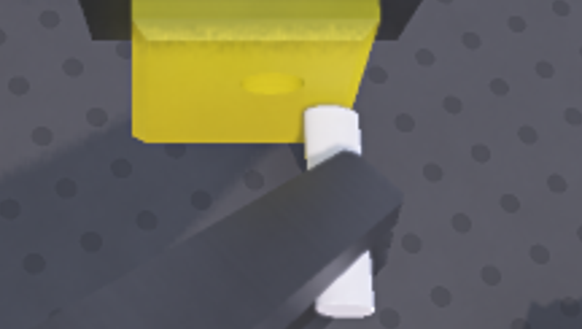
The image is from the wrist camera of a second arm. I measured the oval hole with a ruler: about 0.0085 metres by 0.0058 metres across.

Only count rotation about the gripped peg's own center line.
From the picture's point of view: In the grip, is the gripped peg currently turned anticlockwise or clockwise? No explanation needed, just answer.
clockwise
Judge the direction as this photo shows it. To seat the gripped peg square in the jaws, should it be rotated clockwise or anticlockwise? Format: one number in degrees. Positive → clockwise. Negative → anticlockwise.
-14
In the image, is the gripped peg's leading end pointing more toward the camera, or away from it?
away
